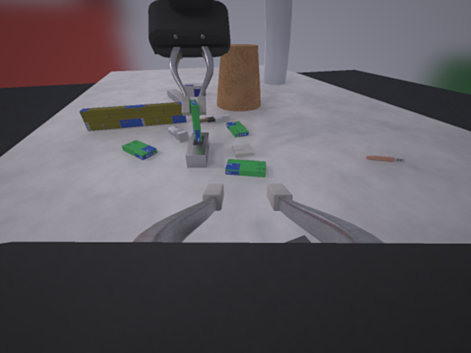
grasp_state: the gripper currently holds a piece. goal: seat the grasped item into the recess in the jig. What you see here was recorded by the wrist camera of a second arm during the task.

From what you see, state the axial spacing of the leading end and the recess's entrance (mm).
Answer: 4.8 mm
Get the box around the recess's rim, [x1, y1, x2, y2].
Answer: [192, 135, 204, 145]
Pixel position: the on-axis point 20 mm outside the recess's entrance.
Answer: (197, 127)
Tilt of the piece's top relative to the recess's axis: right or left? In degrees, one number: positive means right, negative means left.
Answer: 0
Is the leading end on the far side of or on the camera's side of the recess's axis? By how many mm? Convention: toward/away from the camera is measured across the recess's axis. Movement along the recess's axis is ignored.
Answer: Unclear from this view: somewhere between 13.0 mm to the camera's side and 1.0 mm to the far side. A closer look or another angle would help.
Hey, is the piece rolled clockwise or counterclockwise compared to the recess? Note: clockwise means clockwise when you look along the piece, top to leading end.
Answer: Counterclockwise
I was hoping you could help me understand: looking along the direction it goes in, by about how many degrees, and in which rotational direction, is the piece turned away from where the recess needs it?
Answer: 14° counterclockwise
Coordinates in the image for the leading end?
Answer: (197, 138)
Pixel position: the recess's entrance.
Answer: (198, 140)
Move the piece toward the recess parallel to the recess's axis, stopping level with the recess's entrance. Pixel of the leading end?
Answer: (198, 141)
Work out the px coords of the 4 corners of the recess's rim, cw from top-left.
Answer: (195, 135), (204, 135), (202, 145), (192, 145)
